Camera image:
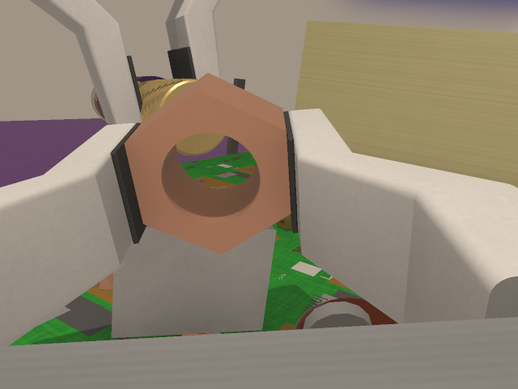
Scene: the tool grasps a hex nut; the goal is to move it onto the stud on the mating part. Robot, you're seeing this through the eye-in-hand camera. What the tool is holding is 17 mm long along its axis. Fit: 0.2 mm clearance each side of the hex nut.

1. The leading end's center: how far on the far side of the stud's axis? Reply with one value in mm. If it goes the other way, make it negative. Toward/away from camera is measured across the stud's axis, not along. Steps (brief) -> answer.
Leading end at (218, 150), stud at (195, 118)
Gap along the axis ≈ 10.4 mm
Pushed straight on, it lands at (203, 145)
Its miss has a component of 14.3 px away from the camera
Scale that way ≈ 3.66 px/mm
Offset = 14.3 / 3.66 = 3.9 mm
Answer: +3.9

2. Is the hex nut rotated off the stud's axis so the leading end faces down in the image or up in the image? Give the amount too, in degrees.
Up, 20 deg

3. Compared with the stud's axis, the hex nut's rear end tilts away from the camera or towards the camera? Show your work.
Leading end at (218, 150)
10 mm back along its center line: (214, 166)
If it were straight, that would be at (235, 156)
The difference has a component of 15.2 px towards the camera
At about 4.13 px/mm, that's 15.2 / 4.13 = 3.7 mm
Its rear end leans asin(3.7 / 10) = 22° that way, so its leading end points away from the camera
Answer: Towards

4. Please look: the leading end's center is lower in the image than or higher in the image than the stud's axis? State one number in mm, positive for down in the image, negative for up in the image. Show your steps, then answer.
Leading end at (218, 150), stud at (195, 118)
Gap along the axis ≈ 10.4 mm
Pushed straight on, it lands at (203, 145)
Its miss has a component of 23.2 px down in the image
Scale that way ≈ 3.88 px/mm
Offset = 23.2 / 3.88 = 6.0 mm
Answer: +6.0
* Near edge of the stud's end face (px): (162, 108)
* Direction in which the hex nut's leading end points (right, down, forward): [0.01, -0.45, 0.89]
